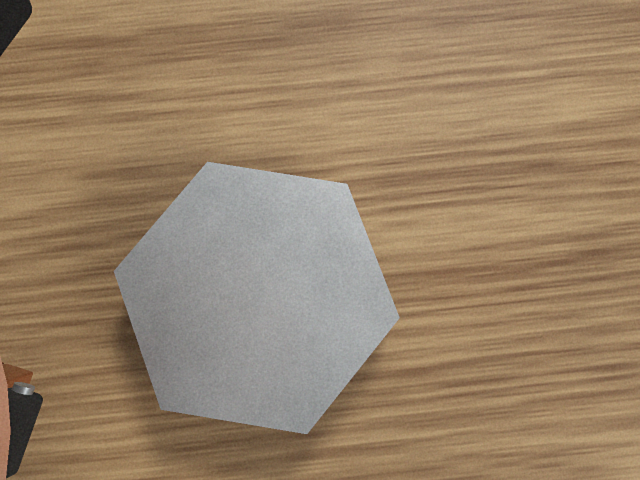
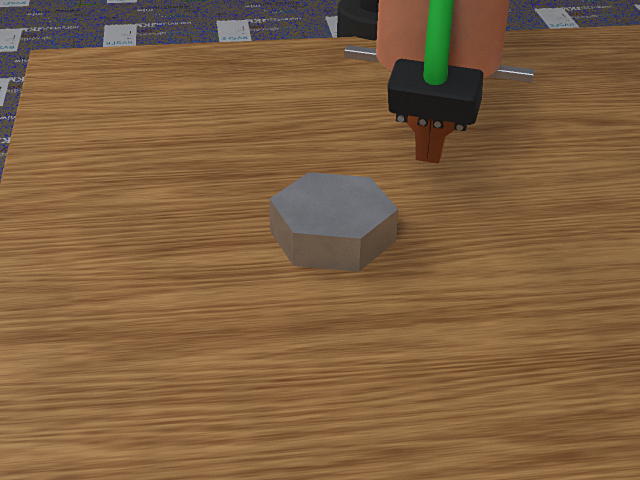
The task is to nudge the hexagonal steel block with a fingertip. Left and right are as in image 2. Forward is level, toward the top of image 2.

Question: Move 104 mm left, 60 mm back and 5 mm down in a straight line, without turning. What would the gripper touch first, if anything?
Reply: Nothing
